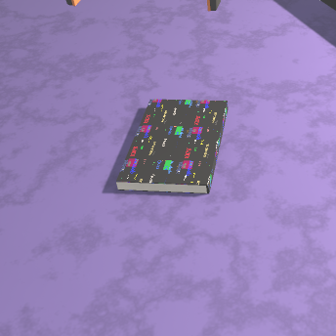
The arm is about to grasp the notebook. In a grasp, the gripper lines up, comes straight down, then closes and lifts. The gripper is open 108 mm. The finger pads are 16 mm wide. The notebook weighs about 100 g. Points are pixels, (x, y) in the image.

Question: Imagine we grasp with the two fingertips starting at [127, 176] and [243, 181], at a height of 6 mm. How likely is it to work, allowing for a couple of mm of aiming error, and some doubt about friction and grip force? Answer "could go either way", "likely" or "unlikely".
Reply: unlikely
